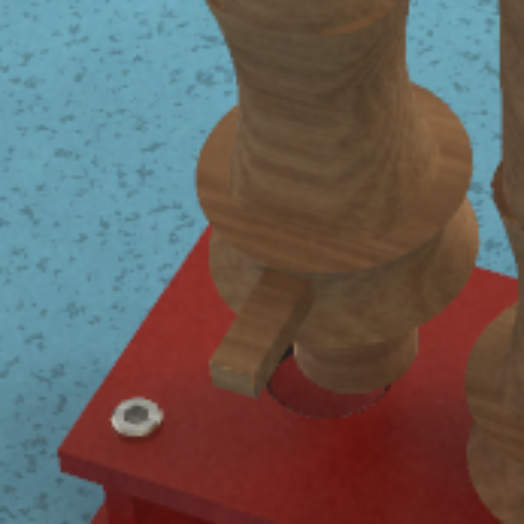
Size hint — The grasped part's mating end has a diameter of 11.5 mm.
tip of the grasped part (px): (356,347)
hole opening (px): (328,367)
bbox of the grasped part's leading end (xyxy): [297, 302, 416, 394]
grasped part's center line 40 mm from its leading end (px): (316,34)
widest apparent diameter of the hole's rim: 126 px
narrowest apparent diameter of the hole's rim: 93 px
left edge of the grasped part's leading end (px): (297,353)
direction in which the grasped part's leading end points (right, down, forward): [0.10, 0.63, 0.77]
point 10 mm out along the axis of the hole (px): (323,293)
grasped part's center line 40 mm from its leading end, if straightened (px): (334,20)
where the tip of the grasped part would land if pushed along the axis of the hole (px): (359,384)
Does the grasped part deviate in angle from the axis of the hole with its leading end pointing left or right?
right
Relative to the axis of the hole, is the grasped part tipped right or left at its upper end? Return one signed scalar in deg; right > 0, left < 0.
-2
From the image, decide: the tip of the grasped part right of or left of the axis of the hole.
right
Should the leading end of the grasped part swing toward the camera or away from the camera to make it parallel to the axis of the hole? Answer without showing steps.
toward
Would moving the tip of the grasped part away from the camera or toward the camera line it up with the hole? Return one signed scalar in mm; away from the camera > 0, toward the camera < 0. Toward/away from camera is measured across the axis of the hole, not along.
2.4
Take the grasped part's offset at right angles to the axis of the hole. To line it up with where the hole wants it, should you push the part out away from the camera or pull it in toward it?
Push out
